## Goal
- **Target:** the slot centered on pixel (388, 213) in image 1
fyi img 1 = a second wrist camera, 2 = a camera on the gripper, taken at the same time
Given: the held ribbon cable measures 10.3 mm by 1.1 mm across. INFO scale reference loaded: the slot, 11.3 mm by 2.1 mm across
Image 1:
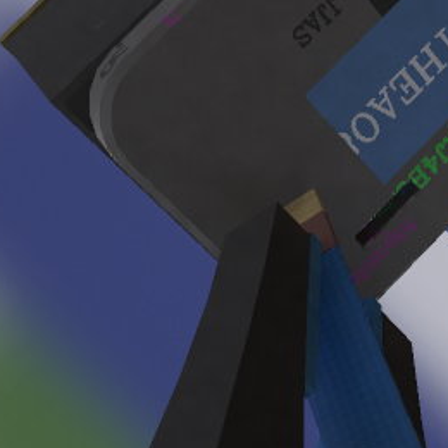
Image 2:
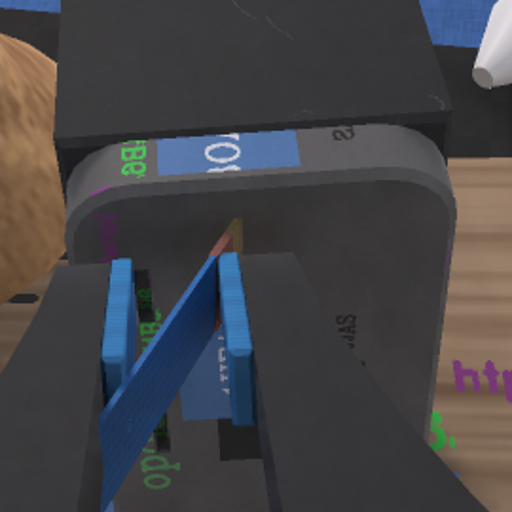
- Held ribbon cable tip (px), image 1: (283, 211)
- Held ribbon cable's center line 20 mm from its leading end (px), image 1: (327, 329)
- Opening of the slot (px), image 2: (143, 298)
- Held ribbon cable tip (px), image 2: (237, 255)
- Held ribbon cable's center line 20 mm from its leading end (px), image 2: (184, 337)
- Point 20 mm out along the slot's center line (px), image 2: (146, 430)
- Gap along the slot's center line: 2.4 mm
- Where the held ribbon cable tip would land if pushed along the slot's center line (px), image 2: (236, 241)
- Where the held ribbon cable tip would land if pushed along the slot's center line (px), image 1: (277, 206)
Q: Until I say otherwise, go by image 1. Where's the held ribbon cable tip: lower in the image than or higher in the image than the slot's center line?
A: Higher
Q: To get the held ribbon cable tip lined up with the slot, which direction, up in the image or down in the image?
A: Down
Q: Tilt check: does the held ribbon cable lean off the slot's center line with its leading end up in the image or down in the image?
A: Up
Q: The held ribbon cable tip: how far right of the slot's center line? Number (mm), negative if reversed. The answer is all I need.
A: -16.1
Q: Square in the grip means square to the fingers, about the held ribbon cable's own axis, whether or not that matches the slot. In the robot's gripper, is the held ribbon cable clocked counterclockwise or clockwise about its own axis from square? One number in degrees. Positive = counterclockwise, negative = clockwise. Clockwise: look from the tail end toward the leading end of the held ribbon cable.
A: -4
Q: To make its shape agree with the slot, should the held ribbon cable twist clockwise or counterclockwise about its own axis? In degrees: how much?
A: 1° counterclockwise
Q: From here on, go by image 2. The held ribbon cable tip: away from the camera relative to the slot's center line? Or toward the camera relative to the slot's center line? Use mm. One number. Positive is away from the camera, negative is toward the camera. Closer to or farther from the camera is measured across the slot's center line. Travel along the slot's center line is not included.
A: -10.6
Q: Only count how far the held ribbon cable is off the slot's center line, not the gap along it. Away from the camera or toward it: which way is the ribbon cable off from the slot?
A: toward
